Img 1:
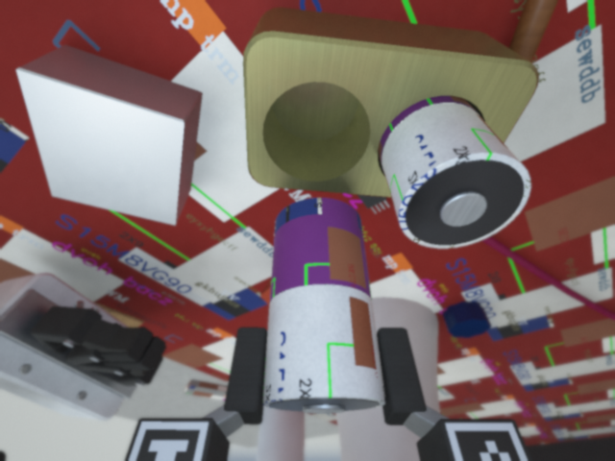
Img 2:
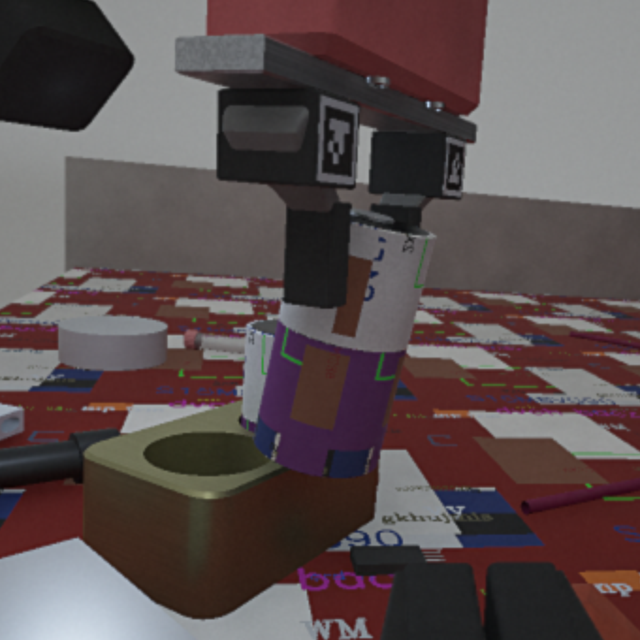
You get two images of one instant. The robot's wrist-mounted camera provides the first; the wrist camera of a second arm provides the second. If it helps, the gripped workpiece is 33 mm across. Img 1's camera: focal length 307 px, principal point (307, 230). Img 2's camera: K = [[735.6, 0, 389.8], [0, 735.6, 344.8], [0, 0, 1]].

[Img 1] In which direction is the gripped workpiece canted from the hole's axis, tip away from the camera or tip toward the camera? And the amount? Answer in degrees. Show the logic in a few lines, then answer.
Tip at (318, 225)
50 mm back along its center line: (322, 363)
If it were straight, that would be at (321, 353)
The difference has a component of 11.9 px away from the camera
At about 1.46 px/mm, that's 11.9 / 1.46 = 8.2 mm
Its tail end leans asin(8.2 / 50) = 9° that way, so its tip points toward the camera
Answer: 9 degrees toward
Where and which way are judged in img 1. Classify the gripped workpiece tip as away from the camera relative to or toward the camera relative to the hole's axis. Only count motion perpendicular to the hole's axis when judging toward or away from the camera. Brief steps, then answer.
Img 1: tip at (318, 225), hole at (316, 137)
Img 2: tip at (316, 448), hole at (209, 452)
Let g be the gap along the axis, d the offset away from img 1's camera, and s the offset to the right in img 1
s ≈ -0.4 mm
In img 1 it looks 32.5 mm out along the axis: 0.47 g + 0.88 d = 32.5
In img 2 it looks 0.9 mm out along the axis: 0.94 g - 0.19 d + 0.29 s = 0.9
Solving: g = 7.7 mm, d = 32.8 mm
Answer: Away
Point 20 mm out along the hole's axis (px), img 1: (317, 172)
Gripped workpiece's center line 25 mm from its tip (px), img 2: (337, 359)
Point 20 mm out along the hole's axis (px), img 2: (212, 382)
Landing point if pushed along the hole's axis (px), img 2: (314, 477)
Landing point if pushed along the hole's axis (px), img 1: (317, 211)
